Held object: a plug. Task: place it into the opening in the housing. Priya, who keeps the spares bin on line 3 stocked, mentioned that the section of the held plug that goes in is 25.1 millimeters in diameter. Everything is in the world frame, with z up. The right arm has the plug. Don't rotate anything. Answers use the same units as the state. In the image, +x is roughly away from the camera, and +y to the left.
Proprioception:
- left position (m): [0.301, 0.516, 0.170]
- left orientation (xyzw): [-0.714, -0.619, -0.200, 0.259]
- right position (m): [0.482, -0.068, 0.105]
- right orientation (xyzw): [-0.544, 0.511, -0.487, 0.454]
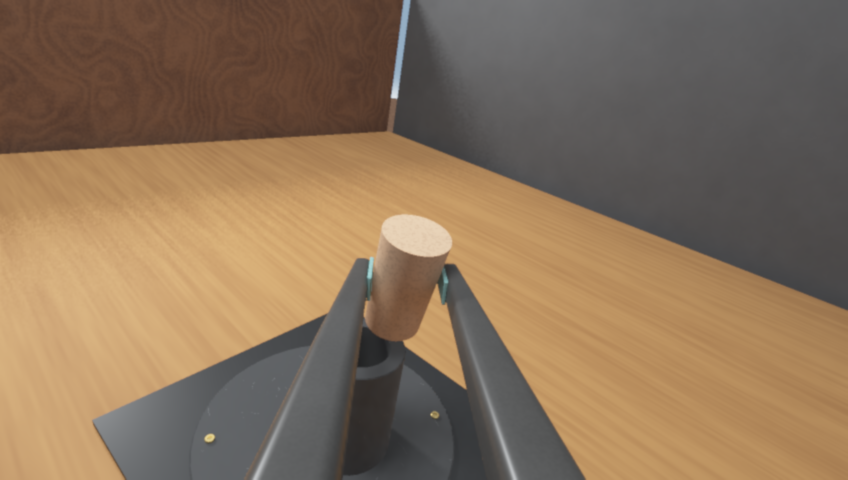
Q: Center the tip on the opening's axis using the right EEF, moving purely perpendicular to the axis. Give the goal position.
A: [0.477, -0.056, 0.105]
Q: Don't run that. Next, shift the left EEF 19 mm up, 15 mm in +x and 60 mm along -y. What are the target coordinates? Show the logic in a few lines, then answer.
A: Now at [0.301, 0.516, 0.170]
Move by [0.015, -0.060, 0.019]
x: 0.301 + 0.015 = 0.316
y: 0.516 - 0.060 = 0.456
z: 0.170 + 0.019 = 0.189
=> [0.316, 0.456, 0.189]
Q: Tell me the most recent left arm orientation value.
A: [-0.714, -0.619, -0.200, 0.259]
